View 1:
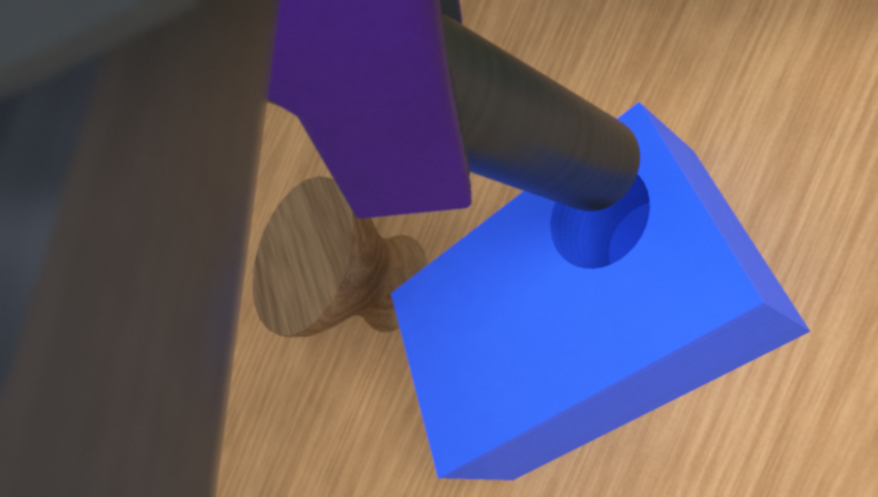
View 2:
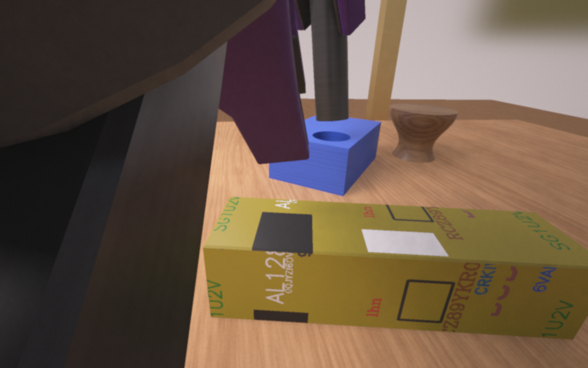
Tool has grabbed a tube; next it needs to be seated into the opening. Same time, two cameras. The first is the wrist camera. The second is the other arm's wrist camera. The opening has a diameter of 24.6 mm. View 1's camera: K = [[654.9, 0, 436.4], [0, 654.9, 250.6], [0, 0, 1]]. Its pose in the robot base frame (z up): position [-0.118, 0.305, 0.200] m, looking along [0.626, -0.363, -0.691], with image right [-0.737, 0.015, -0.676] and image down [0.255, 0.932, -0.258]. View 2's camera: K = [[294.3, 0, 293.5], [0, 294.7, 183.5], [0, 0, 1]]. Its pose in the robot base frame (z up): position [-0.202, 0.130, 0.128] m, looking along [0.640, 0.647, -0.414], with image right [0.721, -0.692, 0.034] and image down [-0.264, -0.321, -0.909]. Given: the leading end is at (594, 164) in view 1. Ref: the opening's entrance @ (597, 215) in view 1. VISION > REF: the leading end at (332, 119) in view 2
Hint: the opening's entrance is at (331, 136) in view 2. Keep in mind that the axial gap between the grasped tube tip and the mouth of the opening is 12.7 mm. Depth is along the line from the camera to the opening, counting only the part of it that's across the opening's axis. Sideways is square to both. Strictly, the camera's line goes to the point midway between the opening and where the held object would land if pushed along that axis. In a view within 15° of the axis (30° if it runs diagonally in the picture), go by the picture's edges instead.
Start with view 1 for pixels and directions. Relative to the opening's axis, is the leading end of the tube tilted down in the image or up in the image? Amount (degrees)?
up, 5°
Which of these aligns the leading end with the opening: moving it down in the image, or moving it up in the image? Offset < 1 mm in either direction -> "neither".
down
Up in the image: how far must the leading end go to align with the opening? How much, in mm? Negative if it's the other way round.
-8.6
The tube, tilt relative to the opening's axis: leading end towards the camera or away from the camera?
away
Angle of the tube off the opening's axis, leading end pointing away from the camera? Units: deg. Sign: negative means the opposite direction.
7
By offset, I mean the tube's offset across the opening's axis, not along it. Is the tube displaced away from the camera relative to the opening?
No
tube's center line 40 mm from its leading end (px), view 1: (474, 107)
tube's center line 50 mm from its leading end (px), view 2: (329, 25)
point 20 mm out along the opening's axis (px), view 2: (334, 104)
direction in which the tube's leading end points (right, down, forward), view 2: [0.08, 0.94, 0.33]
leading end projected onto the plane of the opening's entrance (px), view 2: (330, 139)
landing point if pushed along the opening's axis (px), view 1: (624, 184)
